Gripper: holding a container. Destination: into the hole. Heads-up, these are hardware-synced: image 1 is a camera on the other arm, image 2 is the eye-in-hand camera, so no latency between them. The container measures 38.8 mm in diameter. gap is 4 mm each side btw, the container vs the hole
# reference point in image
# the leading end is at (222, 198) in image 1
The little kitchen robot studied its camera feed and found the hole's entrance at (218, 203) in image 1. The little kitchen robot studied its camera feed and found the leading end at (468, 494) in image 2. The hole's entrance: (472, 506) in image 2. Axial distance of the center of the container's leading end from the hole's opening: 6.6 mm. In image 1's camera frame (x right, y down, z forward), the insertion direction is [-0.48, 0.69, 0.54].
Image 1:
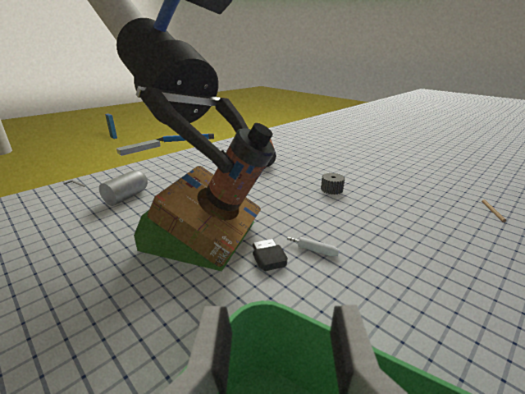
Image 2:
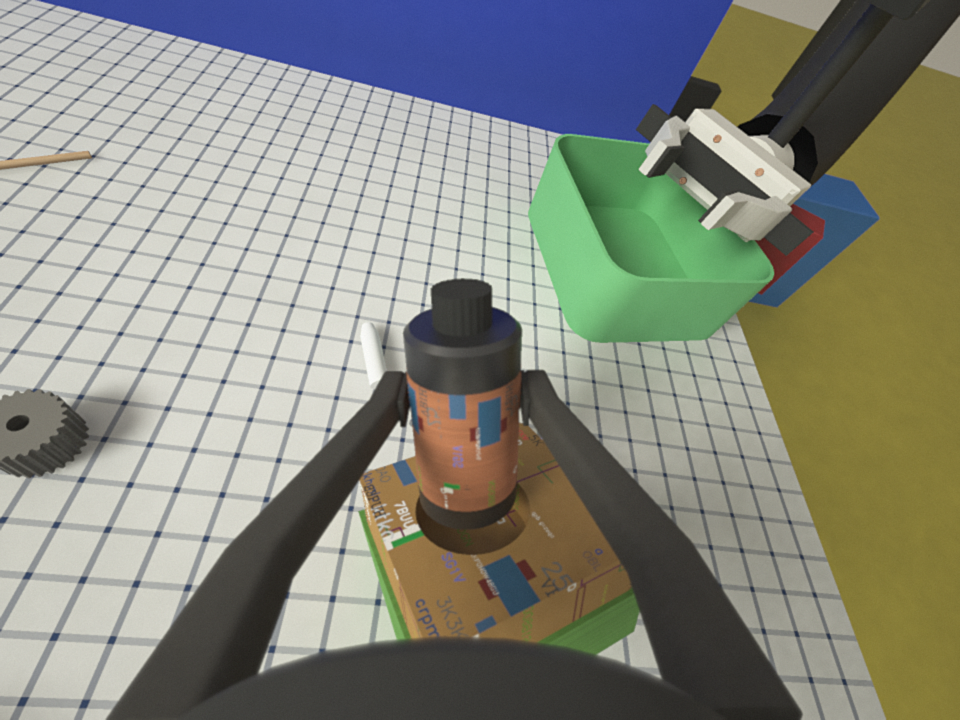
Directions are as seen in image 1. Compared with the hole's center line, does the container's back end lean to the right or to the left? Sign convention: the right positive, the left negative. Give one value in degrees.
0.2
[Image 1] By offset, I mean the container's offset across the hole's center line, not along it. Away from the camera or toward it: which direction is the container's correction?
Toward the camera.
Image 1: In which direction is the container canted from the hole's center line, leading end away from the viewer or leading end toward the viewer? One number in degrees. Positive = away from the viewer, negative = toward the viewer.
-0.3
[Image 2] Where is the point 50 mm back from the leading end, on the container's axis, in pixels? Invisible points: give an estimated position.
(464, 389)
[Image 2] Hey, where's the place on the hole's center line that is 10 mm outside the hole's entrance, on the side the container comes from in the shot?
(472, 488)
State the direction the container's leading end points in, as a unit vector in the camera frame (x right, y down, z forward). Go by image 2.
[0.01, 0.88, 0.48]
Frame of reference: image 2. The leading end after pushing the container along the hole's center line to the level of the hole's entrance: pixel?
(468, 506)
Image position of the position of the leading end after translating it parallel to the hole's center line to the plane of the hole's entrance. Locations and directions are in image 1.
(220, 202)
